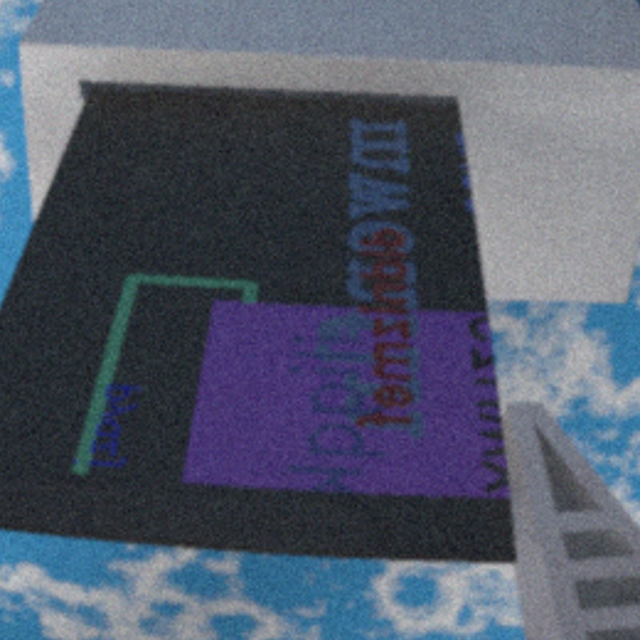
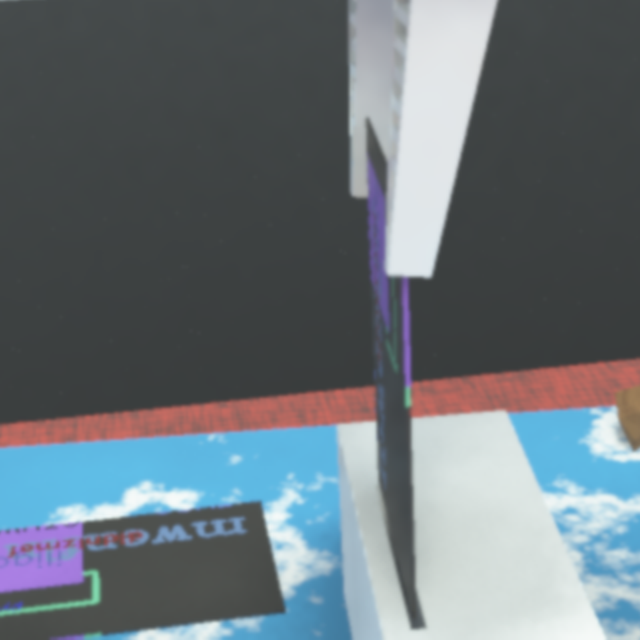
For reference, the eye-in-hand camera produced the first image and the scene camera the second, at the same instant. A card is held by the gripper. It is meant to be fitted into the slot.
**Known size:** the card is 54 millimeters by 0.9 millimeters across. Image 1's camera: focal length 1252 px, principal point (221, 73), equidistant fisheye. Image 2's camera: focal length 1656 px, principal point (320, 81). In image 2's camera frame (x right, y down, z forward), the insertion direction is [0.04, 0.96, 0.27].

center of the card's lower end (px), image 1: (273, 99)
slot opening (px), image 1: (269, 98)
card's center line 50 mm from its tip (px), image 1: (245, 307)
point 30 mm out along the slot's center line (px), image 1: (254, 208)
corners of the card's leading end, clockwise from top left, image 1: (99, 88), (449, 104), (449, 109), (99, 93)
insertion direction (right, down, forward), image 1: [0.10, -0.44, 0.89]
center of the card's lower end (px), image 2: (396, 545)
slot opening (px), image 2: (398, 551)
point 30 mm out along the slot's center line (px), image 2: (394, 421)
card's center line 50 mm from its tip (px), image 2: (389, 326)
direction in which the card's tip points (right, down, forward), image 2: [0.04, 0.96, 0.27]
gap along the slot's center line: 1 mm
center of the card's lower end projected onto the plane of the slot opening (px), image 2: (396, 549)
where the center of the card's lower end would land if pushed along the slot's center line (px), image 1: (273, 95)
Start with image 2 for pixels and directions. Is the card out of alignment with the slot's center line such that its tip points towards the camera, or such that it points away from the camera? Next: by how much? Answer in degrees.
0°
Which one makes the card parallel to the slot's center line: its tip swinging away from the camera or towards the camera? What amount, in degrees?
0°
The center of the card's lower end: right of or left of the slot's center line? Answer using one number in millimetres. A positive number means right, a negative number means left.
-1
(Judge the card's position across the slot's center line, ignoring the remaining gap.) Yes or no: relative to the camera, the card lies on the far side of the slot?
Yes
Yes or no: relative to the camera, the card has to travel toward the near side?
Yes
